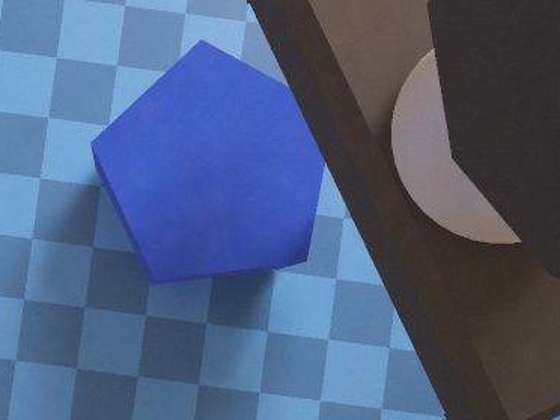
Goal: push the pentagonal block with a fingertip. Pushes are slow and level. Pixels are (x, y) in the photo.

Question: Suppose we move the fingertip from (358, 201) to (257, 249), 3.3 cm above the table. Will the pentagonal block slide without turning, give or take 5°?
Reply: No
